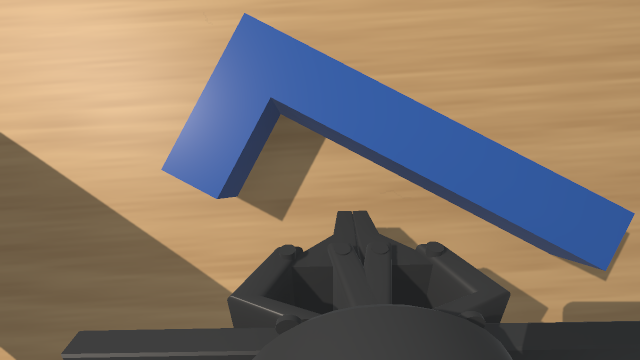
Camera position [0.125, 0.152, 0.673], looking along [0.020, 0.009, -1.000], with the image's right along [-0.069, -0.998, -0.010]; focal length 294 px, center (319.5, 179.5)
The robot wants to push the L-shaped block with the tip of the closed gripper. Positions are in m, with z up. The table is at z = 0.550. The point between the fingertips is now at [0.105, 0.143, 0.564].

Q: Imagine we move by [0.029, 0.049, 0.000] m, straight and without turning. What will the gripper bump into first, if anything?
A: The L-shaped block

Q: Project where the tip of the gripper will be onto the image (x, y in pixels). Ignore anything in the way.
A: [214, 168]

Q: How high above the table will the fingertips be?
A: 0.014 m
